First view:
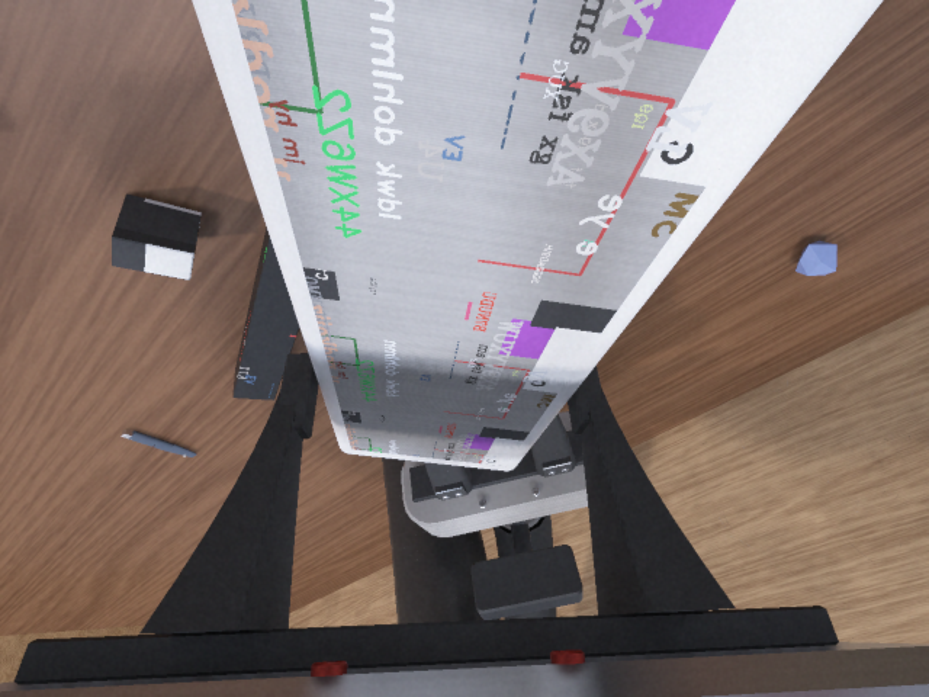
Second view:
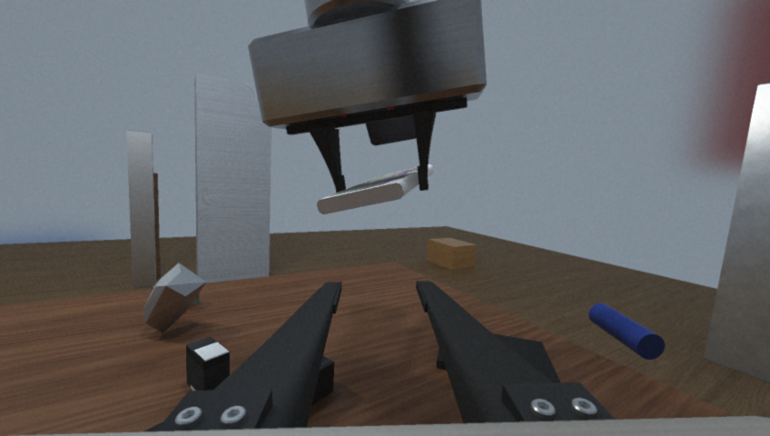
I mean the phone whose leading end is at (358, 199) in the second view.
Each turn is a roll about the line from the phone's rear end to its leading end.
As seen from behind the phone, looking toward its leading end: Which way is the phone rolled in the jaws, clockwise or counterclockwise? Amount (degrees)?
Clockwise, 6°

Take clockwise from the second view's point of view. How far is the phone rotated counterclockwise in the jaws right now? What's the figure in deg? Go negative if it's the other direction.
6
